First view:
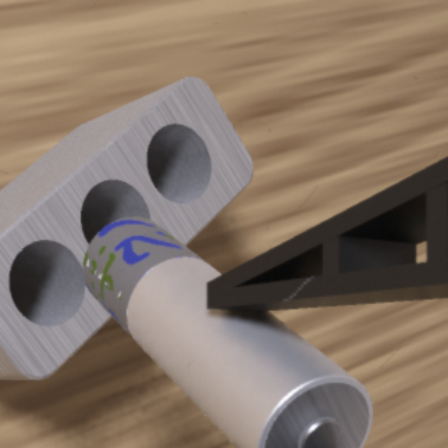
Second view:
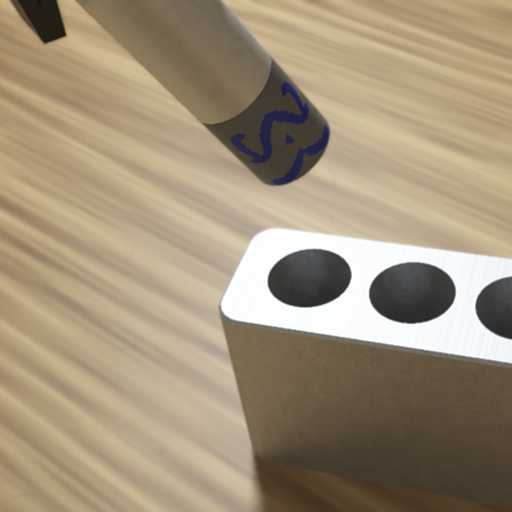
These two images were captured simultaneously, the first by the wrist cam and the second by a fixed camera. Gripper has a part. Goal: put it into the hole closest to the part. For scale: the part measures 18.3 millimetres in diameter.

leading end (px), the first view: [126, 261]
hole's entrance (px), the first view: [47, 283]
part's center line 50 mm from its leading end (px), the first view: [260, 384]
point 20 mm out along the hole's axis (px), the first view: [94, 275]
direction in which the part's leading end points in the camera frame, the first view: [-0.36, -0.46, 0.81]
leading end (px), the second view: [292, 149]
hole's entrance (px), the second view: [309, 277]
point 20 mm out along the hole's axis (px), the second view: [299, 210]
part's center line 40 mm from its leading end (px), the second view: [167, 17]
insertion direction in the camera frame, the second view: [0.07, 0.72, 0.69]
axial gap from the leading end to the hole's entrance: 34.6 mm
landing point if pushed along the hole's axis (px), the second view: [310, 271]
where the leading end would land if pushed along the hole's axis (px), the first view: [41, 277]
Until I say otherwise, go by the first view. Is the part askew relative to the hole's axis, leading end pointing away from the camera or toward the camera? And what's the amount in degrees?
away, 12°
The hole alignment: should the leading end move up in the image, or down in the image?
down
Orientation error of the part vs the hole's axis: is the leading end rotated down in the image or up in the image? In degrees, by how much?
up, 26°
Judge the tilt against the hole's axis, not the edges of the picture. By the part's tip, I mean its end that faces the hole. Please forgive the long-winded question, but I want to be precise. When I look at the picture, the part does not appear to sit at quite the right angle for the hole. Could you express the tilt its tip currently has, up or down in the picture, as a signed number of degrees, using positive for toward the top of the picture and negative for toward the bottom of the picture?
+26°
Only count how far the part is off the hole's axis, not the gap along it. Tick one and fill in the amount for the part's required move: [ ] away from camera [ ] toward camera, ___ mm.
Away from camera, 1.2 mm
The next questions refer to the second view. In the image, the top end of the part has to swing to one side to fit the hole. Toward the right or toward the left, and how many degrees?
Toward the right, 27°
